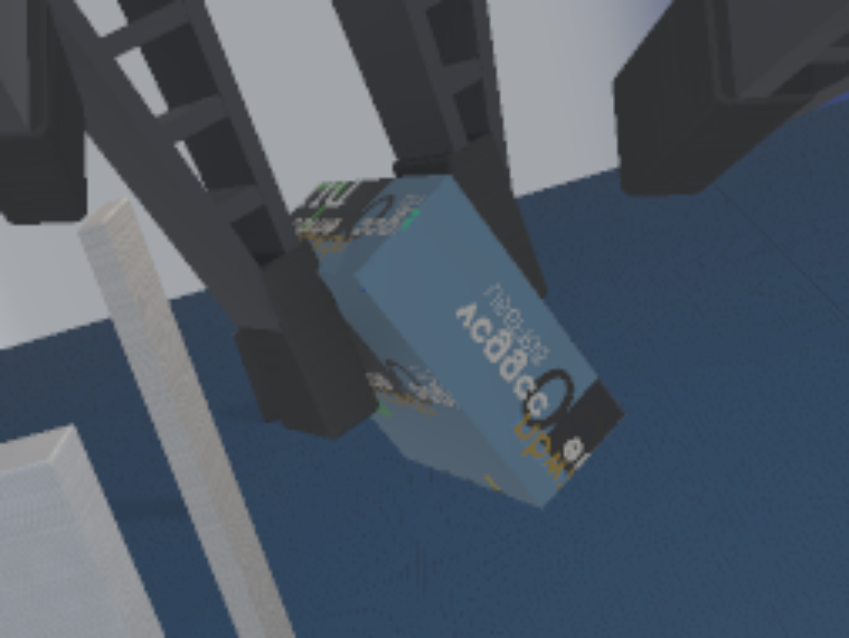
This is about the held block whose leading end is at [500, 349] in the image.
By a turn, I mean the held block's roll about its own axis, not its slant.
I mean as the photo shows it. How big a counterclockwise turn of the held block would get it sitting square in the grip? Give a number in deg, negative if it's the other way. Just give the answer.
-16
